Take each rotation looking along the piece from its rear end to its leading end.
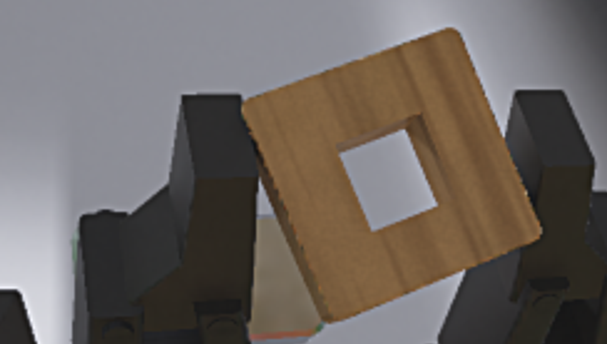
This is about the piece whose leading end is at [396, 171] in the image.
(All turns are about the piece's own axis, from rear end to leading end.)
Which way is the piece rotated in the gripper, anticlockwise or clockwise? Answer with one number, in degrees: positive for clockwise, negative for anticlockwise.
18.4
